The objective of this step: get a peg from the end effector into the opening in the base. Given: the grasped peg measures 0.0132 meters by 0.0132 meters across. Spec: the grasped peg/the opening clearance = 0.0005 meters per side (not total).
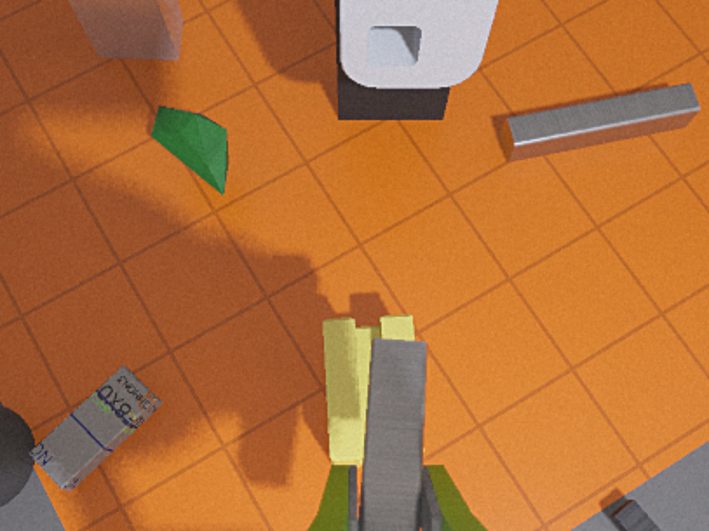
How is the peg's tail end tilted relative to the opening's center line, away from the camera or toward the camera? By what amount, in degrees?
Toward, 7 deg

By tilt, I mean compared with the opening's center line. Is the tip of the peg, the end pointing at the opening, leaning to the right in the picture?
Yes

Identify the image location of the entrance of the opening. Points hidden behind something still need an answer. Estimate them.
(393, 46)

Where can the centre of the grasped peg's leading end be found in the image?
(398, 350)

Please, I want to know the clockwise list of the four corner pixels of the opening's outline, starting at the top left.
(367, 26), (422, 26), (417, 66), (366, 66)

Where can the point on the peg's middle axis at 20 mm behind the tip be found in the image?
(393, 430)

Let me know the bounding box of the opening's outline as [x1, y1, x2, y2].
[366, 26, 422, 66]

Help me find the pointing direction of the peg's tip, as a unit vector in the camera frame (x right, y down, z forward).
[0.08, -0.94, 0.32]

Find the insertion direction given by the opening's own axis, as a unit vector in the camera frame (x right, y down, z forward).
[0.00, -0.98, 0.21]

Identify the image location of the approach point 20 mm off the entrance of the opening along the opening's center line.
(394, 112)

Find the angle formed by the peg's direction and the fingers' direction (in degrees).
56 deg

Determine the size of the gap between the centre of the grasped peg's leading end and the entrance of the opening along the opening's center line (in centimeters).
8.45 cm

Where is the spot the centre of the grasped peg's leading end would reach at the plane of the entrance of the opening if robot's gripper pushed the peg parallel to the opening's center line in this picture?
(393, 48)
